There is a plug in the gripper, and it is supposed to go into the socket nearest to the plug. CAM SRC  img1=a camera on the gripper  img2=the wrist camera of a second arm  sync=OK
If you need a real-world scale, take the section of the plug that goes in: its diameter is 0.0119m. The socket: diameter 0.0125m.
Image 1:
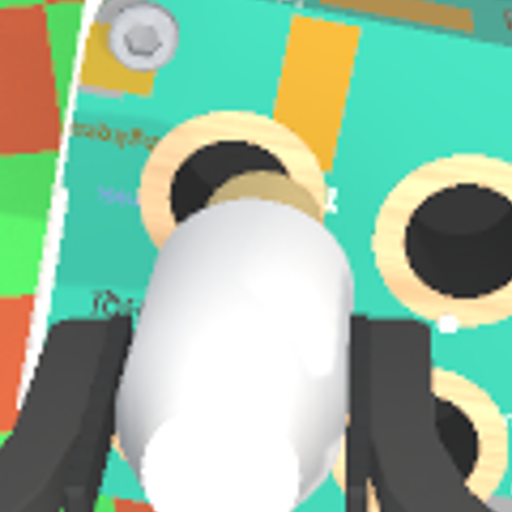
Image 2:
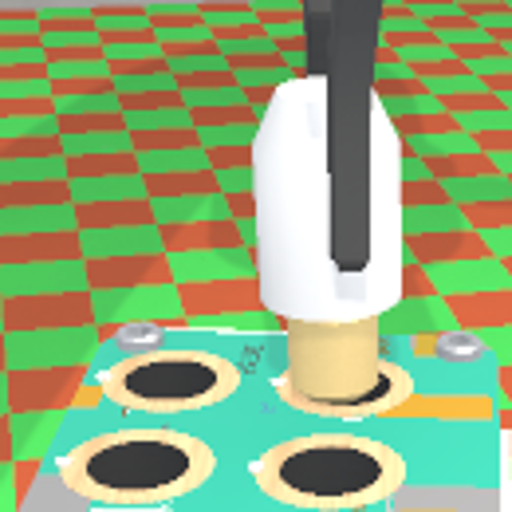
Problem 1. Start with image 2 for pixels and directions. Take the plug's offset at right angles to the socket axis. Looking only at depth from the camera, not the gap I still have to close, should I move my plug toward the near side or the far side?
Toward the far side.
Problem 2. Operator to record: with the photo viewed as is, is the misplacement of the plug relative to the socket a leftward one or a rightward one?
Leftward
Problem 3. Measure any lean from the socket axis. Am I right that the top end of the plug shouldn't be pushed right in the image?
No
